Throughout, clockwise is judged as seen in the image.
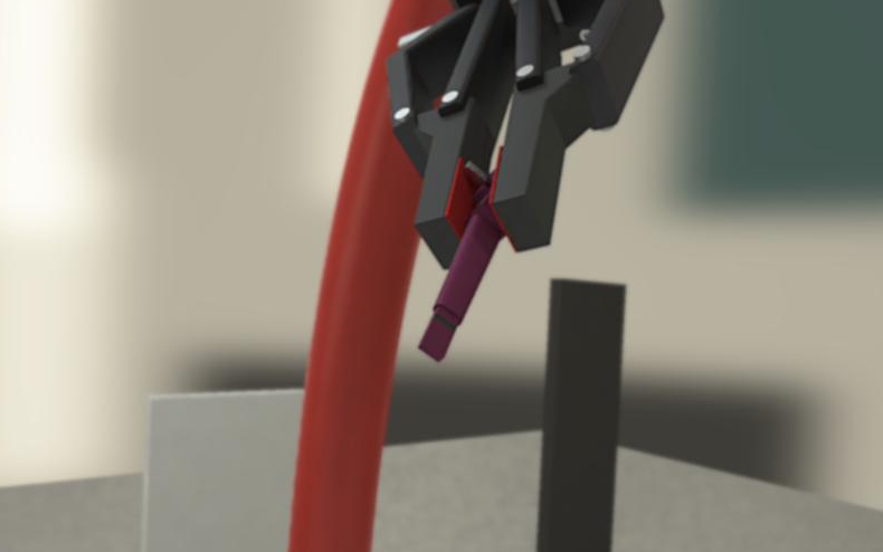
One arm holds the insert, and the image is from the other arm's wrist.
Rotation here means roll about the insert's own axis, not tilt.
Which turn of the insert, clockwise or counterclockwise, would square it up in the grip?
Clockwise
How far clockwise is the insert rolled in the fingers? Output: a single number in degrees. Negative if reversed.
-30
